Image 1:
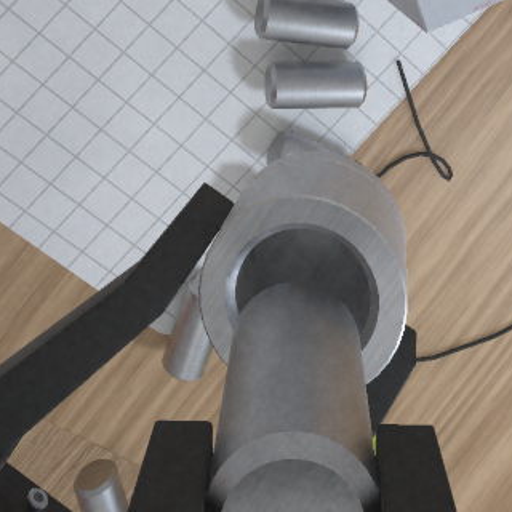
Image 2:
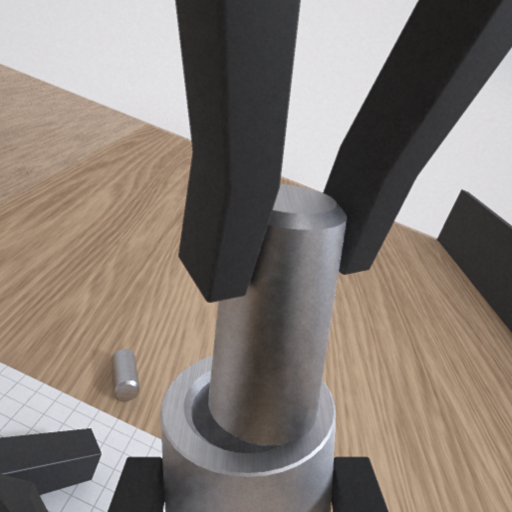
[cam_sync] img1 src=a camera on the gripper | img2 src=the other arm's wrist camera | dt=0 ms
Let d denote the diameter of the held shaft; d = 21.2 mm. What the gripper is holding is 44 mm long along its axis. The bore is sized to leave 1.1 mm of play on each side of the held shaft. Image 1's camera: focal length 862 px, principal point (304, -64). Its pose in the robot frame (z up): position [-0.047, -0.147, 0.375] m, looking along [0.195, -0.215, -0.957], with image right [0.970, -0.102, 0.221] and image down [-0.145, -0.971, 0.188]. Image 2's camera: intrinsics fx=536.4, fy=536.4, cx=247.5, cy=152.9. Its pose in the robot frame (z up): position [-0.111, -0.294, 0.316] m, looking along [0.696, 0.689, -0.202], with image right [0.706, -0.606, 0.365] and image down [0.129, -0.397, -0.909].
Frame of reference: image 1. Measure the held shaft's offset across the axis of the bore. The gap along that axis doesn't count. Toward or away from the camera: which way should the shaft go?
Toward the camera

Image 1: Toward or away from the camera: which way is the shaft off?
Away from the camera
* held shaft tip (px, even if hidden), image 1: (295, 338)
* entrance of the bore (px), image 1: (301, 300)
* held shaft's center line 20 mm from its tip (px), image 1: (294, 409)
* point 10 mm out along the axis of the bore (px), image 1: (293, 328)
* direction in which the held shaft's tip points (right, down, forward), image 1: [0.00, -0.04, 1.00]
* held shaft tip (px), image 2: (261, 413)
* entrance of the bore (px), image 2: (248, 402)
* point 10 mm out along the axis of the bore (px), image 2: (248, 360)
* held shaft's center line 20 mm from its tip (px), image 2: (273, 320)
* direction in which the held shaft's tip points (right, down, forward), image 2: [-0.10, 0.97, 0.21]
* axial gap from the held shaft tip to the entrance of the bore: 1.8 mm
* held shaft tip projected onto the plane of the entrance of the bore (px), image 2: (261, 420)
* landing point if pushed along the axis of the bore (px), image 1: (297, 333)

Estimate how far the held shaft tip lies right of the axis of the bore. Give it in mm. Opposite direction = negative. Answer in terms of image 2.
2.7

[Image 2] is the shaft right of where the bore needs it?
yes
